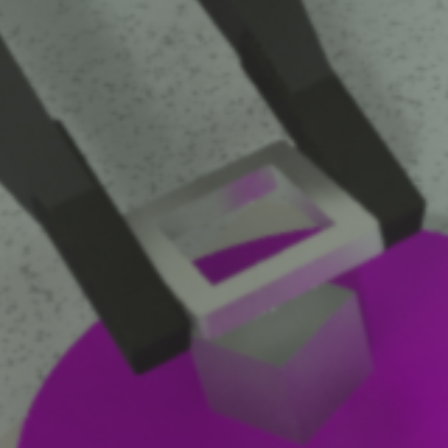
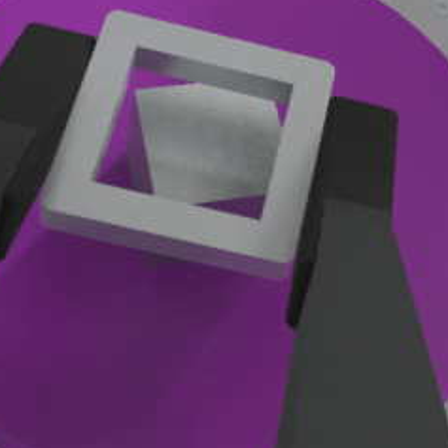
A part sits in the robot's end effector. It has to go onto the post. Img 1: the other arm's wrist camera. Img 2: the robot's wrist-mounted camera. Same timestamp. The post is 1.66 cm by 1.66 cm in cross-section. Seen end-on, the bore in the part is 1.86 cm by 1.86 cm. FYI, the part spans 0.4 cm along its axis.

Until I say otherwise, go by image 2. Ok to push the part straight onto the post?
Not yet. Twist the part 24 deg anticlockwise, as seen from its back end. Move the part 2 mm to the right and 6 mm away from the viewer. Then slide it straight on.
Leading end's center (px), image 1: [250, 248]
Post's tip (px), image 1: [270, 312]
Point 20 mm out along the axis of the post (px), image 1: [236, 193]
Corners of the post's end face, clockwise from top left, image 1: [185, 333], [260, 261], [355, 291], [281, 367]
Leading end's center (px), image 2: [192, 151]
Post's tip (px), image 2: [215, 139]
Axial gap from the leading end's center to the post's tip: 6 mm
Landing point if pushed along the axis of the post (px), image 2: [187, 179]
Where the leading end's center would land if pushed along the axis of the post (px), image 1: [260, 284]
